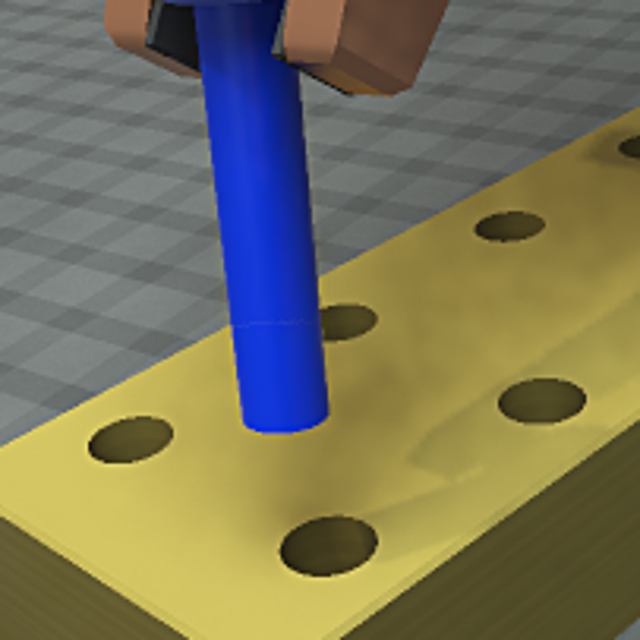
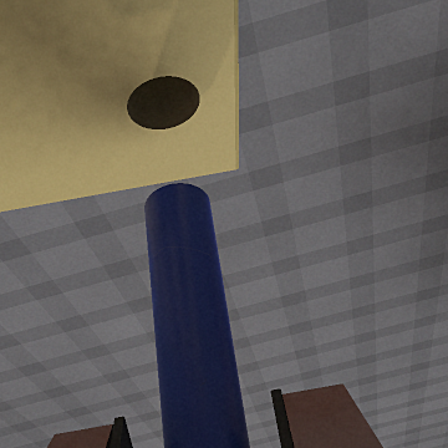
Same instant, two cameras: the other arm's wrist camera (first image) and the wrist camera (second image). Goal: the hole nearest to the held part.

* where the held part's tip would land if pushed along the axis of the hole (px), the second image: (157, 114)
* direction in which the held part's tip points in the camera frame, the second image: [-0.10, -0.75, 0.65]
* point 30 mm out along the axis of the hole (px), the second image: (203, 282)
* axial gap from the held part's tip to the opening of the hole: 17 mm
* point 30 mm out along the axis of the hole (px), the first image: (288, 292)
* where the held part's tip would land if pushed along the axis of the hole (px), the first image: (308, 550)
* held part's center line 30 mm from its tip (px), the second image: (202, 411)
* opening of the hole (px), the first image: (328, 545)
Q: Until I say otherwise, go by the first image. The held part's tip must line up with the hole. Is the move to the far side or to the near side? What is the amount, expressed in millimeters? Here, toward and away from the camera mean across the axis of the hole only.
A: 0 mm
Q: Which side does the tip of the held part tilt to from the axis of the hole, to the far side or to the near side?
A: near side
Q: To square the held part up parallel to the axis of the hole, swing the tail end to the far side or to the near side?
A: near side
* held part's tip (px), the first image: (285, 415)
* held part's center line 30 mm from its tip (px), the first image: (254, 112)
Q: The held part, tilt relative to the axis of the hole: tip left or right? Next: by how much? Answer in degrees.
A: left, 3 deg
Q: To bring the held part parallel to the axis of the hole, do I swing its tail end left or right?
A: left
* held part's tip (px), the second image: (177, 206)
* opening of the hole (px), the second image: (163, 103)
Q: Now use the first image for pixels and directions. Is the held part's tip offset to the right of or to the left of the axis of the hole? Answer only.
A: left
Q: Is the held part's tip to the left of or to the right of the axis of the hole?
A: left
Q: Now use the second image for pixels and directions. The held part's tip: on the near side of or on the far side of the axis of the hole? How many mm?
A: far side, 2 mm
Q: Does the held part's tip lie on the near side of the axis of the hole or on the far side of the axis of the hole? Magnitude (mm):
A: far side, 2 mm
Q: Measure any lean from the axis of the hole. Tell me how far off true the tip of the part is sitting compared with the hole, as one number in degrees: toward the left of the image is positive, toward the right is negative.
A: -4°
